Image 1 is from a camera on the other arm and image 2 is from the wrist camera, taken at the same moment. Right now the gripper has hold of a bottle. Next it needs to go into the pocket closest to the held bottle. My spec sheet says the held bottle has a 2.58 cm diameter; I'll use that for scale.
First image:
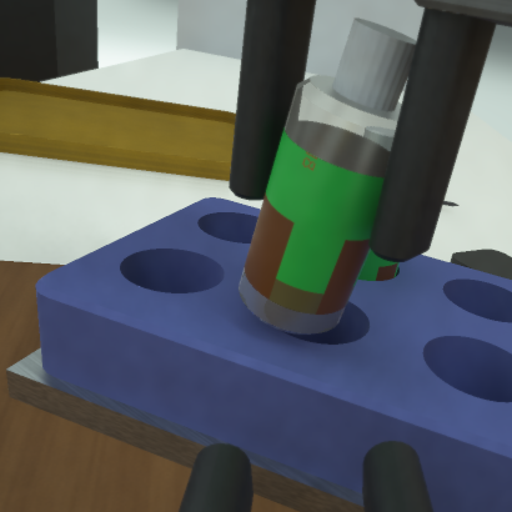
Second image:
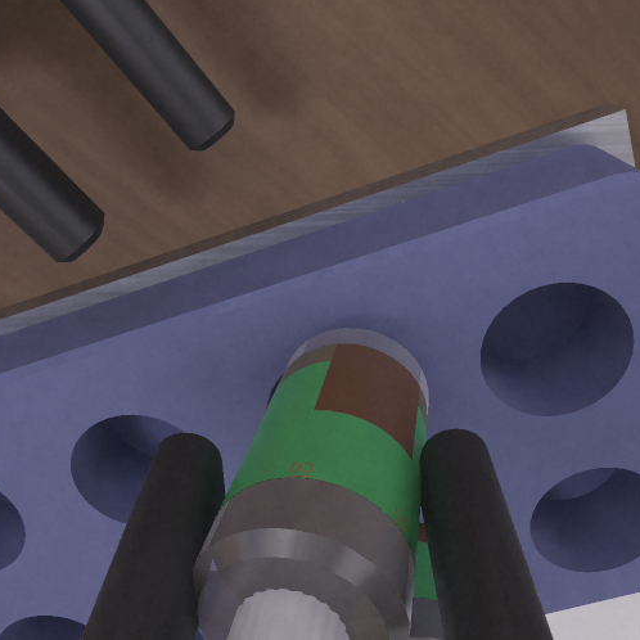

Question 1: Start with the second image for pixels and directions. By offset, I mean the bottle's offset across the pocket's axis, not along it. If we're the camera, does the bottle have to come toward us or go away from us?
away from us

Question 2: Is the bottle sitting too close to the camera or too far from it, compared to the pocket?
Too close

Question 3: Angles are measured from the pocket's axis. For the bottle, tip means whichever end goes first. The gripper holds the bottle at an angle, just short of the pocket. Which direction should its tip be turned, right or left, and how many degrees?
Left, 10 degrees

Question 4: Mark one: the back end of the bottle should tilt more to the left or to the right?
right

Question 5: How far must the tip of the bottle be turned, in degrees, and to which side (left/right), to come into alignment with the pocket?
10 degrees, left

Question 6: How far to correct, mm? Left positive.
3.5 mm

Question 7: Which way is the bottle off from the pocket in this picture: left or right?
right
